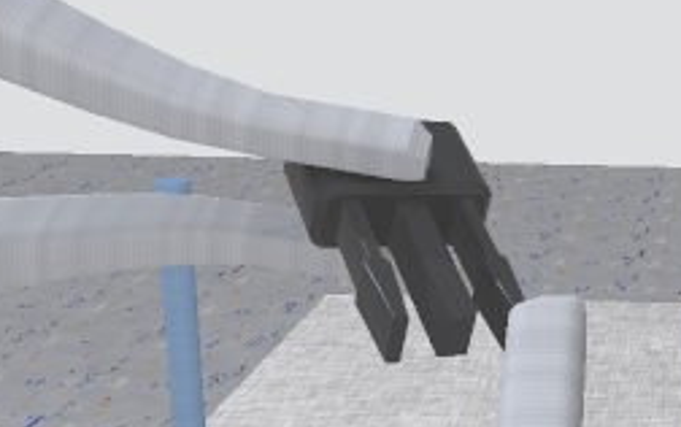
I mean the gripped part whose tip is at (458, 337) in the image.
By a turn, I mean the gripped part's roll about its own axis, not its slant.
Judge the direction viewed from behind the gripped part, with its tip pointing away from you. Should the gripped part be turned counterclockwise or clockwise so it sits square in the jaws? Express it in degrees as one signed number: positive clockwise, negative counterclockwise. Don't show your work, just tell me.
5
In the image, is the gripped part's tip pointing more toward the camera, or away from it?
Toward
